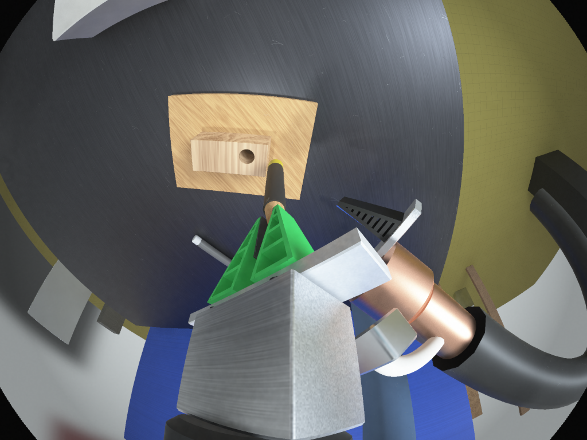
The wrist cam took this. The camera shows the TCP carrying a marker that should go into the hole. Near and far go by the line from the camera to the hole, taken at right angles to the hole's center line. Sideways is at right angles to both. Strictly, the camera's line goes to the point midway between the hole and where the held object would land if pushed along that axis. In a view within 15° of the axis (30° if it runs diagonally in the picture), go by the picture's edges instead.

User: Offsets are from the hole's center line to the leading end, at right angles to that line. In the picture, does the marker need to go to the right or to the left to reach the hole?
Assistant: It needs to go to the left.
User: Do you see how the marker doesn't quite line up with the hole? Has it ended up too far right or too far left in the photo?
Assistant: It's ended up too far right.
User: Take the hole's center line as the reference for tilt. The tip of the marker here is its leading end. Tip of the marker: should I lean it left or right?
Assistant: Right.
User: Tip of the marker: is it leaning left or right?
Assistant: Left.
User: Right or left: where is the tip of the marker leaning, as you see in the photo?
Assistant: left
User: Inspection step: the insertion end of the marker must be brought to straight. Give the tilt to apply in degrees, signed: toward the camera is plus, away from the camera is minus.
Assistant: 5.1°
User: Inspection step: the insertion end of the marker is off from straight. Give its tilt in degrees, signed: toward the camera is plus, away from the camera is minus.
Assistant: -5.1°
